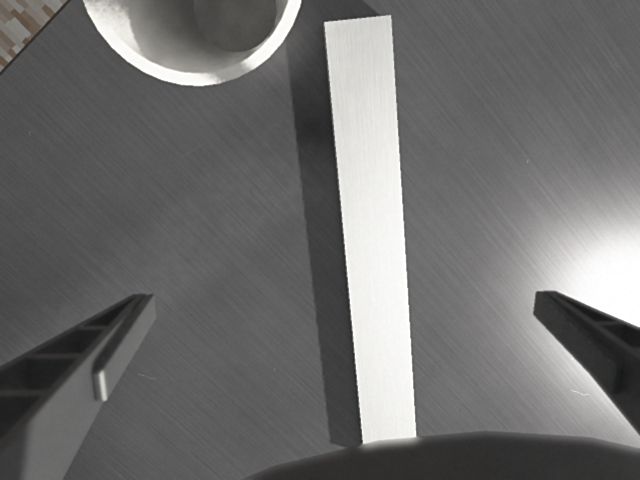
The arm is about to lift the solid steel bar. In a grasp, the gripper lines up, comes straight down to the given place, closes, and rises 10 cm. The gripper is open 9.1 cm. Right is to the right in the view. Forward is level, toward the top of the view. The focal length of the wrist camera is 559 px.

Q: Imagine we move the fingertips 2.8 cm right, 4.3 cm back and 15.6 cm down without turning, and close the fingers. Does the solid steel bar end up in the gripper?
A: Yes.
